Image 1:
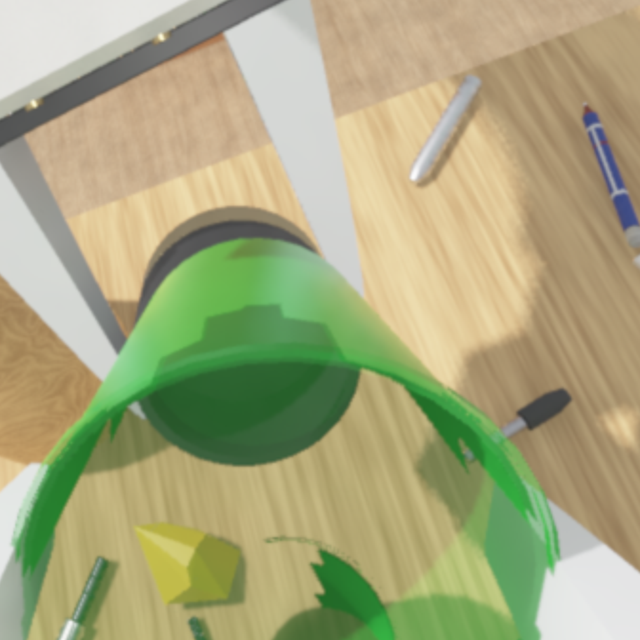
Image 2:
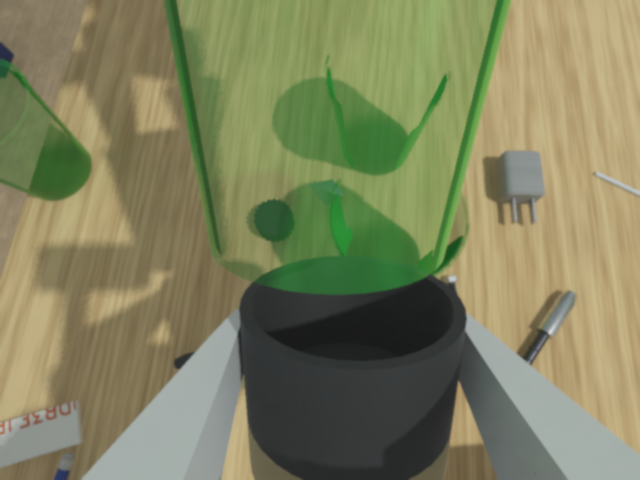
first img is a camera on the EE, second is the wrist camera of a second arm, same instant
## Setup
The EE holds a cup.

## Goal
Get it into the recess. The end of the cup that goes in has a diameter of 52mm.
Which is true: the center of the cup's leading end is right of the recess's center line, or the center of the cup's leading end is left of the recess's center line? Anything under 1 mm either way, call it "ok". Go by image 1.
Right
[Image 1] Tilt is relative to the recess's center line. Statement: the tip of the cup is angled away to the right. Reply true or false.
true
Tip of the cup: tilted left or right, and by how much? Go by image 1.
Right by 1.6°
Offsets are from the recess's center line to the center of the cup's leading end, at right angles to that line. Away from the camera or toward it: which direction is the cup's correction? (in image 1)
Away from the camera.
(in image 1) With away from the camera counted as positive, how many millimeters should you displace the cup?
15.1 mm
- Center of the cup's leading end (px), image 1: (254, 347)
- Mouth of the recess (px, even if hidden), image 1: (244, 366)
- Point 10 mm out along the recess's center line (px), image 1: (247, 383)
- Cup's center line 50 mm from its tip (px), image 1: (265, 464)
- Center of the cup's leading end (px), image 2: (326, 238)
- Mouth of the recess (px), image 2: (350, 298)
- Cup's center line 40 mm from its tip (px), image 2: (333, 47)
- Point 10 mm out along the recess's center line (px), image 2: (351, 266)
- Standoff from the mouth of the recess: 23.1 mm
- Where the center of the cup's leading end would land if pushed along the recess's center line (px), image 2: (326, 325)
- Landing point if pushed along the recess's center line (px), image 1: (247, 311)
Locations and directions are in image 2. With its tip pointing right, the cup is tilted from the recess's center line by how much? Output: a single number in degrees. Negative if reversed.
-1.4
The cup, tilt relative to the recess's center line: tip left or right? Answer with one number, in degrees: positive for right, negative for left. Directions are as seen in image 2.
-1.4
